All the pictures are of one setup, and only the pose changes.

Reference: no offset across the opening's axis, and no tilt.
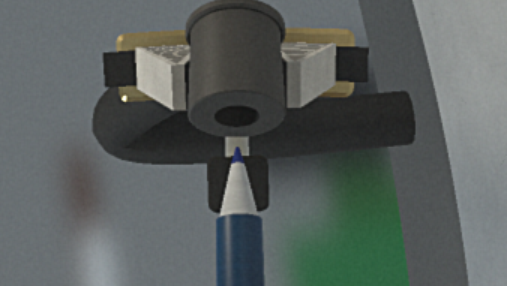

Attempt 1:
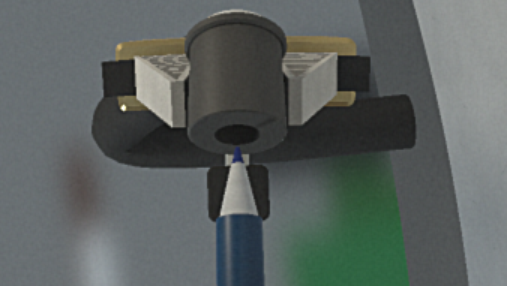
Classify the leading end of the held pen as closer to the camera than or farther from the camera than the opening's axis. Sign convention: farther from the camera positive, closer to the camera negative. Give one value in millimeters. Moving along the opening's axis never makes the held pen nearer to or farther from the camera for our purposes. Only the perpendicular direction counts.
+0.1

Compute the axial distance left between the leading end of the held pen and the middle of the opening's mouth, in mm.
3.5 mm

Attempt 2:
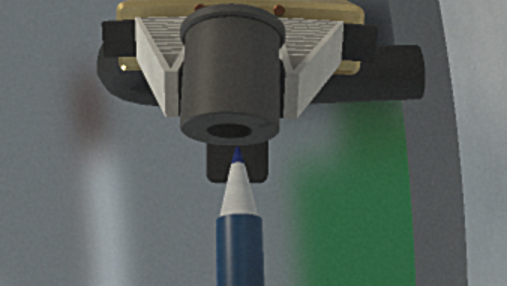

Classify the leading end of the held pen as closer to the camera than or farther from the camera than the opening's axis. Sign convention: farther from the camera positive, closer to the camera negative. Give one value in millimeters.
+1.3

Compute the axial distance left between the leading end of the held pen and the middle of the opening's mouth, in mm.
3.9 mm

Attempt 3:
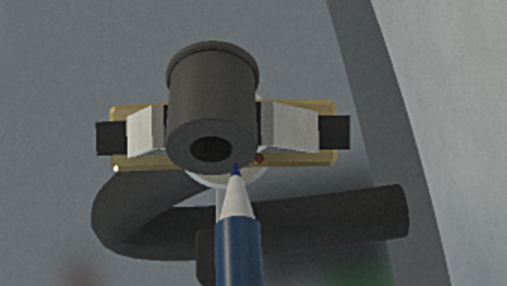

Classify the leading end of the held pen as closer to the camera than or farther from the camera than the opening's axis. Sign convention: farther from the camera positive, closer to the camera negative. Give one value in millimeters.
+1.2

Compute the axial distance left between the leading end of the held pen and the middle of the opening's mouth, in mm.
3.9 mm

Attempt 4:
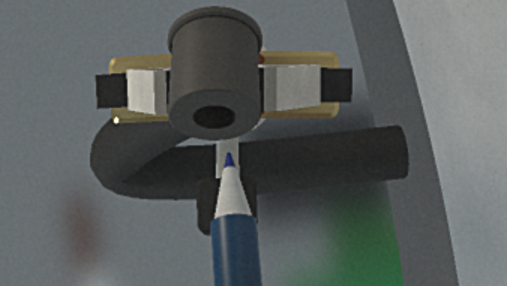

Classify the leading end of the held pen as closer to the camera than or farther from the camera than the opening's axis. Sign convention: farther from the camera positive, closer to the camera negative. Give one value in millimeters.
-1.5

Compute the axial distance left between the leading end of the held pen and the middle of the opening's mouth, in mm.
11.9 mm

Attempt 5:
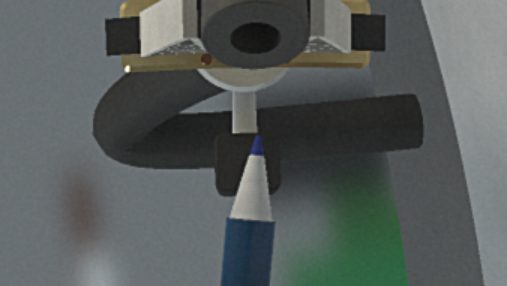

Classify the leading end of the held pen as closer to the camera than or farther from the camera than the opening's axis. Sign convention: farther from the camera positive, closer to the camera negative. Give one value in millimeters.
+9.5

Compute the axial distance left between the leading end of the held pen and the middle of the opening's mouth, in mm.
20.1 mm

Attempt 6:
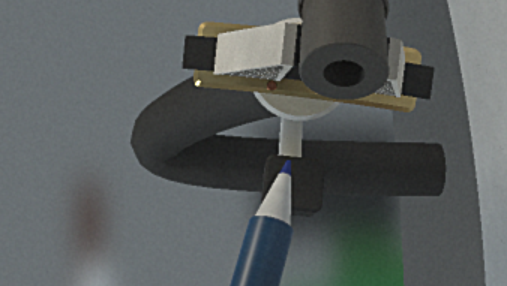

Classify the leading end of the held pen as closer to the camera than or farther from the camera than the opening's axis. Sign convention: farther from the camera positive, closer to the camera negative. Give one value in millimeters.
+3.9

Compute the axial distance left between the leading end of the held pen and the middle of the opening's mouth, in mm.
26.4 mm

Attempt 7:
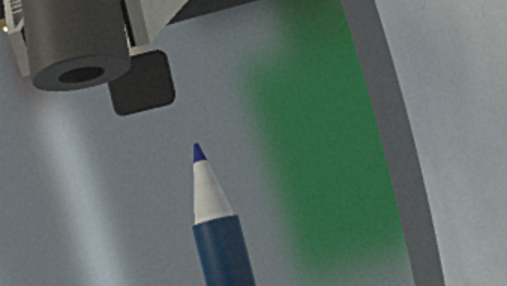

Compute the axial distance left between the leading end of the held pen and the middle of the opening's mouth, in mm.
22.6 mm
